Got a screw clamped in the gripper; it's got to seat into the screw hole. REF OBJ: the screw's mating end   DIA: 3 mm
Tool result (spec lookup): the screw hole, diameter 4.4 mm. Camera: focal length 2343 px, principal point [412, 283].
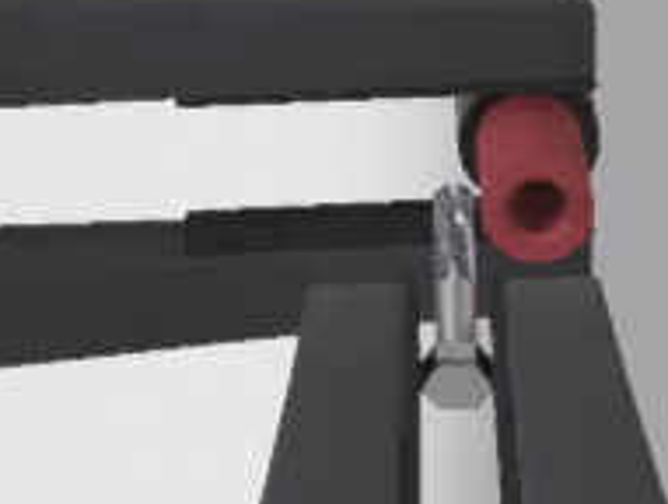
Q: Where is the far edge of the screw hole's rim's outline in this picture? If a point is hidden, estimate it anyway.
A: [540, 236]
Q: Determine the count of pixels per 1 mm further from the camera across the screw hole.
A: 12.2
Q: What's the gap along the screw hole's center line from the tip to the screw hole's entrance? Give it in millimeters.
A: 3.3 mm
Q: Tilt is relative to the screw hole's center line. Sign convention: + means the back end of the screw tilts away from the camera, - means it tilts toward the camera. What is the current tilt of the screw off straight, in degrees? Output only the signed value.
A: +16
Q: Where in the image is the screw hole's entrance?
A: [538, 210]
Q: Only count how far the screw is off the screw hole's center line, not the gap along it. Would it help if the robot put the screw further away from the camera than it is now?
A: Yes
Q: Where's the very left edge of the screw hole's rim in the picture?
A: [509, 213]
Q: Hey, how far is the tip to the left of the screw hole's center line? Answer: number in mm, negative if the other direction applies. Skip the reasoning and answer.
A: +6.2
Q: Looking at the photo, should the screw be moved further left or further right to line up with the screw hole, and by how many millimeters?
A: Further right, 6.2 mm
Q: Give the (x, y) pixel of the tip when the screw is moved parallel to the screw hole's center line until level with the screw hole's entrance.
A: [452, 179]
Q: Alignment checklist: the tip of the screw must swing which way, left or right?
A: left
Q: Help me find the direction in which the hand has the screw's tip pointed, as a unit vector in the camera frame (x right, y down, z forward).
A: [0.00, -0.65, 0.76]
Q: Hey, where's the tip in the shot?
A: [453, 196]
